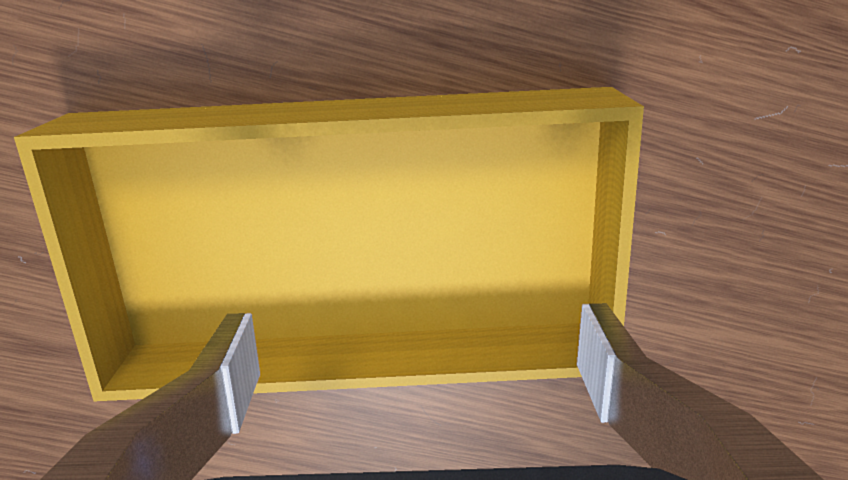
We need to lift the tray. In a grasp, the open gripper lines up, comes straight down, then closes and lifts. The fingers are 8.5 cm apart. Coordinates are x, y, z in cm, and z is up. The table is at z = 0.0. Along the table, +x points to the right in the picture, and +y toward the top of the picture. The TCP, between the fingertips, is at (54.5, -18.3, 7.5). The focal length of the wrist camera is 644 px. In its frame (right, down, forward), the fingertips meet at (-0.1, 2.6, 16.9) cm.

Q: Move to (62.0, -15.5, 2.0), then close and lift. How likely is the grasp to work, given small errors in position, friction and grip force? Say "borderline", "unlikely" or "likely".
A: likely

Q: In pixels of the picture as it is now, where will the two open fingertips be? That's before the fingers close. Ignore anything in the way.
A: (517, 174) and (776, 168)

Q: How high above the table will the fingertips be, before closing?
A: 2.0 cm
